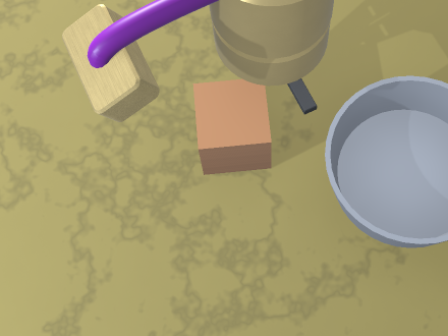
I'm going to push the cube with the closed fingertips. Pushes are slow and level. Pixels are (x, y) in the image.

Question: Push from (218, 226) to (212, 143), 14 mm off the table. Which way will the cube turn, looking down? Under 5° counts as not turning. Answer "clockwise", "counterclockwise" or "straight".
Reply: clockwise
